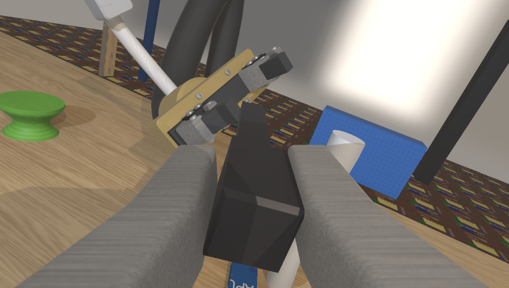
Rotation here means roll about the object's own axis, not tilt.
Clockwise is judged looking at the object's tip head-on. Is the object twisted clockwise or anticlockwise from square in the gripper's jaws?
Anticlockwise
